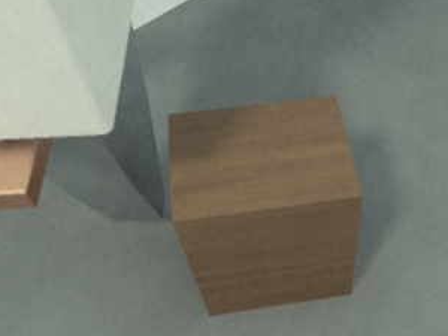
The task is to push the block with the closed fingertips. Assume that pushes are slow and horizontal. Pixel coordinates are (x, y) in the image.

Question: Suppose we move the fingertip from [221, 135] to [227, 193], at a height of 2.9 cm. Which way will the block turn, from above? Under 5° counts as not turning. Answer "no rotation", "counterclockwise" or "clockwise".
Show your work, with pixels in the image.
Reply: In the image, it goes mostly down.
The center of mass is at [268, 213].
The push's line passes left of the center of mass.
Pushing down, left of the center of mass, turns it counterclockwise.
Answer: counterclockwise
